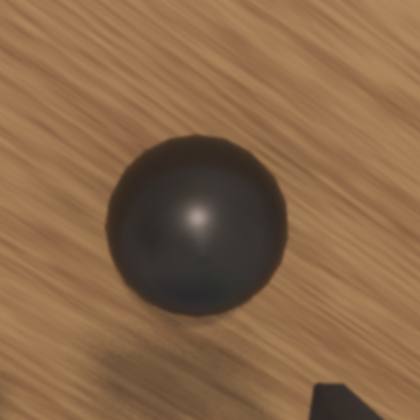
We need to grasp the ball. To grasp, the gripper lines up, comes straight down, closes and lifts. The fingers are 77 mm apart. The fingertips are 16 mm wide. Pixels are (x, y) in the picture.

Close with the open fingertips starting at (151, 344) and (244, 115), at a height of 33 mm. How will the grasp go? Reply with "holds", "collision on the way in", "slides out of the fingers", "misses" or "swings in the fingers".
holds
